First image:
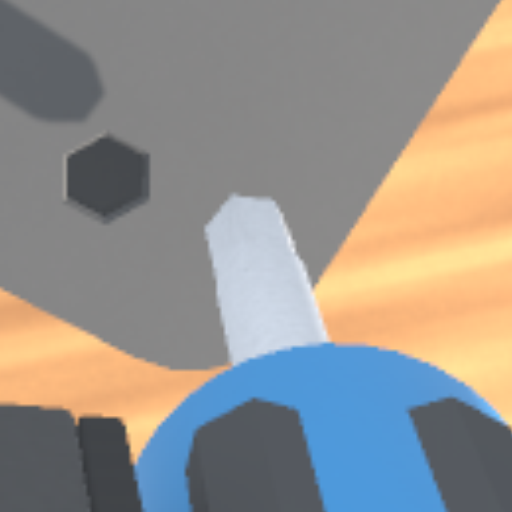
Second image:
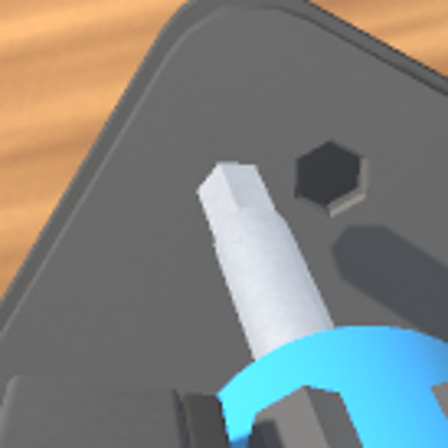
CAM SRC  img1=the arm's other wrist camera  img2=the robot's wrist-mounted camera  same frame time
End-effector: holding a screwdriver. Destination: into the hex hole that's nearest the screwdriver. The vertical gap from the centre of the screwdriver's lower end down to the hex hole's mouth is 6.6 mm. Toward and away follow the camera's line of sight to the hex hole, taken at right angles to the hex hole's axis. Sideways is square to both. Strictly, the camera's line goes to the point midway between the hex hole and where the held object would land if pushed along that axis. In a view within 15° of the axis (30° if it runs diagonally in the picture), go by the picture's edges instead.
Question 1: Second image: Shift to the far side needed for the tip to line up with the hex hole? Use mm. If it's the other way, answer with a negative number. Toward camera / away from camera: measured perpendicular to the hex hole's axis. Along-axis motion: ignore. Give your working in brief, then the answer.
The second image: tip at (232, 191), hex hole at (331, 178)
The first image: tip at (247, 231), hex hole at (105, 178)
Let g be the gap along the axis, d the offset away from the second image's camera, and s the offset to the right in the second image
s ≈ -8.6 mm
In the second image it looks -2.3 mm out along the axis: 0.39 g + 0.92 d + 0.06 s = -2.3
In the first image it looks 6.1 mm out along the axis: 0.38 g - 0.92 d + 0.1 s = 6.1
Solving: g = 6.7 mm, d = -4.8 mm
Final answer: +4.8
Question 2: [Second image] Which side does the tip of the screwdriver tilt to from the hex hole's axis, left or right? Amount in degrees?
2° left
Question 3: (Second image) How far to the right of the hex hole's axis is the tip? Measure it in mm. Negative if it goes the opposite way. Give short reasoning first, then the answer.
Tip at (232, 191), hex hole at (331, 178)
Gap along the axis ≈ 6.6 mm
Pushed straight in, it lands at (224, 163)
Its miss has a component of 95.4 px left
Scale that way ≈ 11.08 px/mm
Offset = 95.4 / 11.08 = 8.6 mm
Final answer: -8.6
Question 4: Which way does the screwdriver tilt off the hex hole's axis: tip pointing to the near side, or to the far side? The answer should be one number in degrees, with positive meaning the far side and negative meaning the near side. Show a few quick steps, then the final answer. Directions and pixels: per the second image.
Tip at (232, 191)
30 mm back along its center line: (303, 365)
If it were straight, that would be at (278, 350)
The difference has a component of 22.7 px to the far side
At about 12.95 px/mm, that's 22.7 / 12.95 = 1.8 mm
Its tail end leans asin(1.8 / 30) = 3° that way, so its tip points to the near side
Final answer: -3
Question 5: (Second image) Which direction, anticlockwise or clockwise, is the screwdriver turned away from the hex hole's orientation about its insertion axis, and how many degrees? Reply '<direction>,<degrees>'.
anticlockwise,23
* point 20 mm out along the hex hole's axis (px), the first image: (133, 291)
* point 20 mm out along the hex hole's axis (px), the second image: (371, 270)
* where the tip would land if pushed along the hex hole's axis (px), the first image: (233, 196)
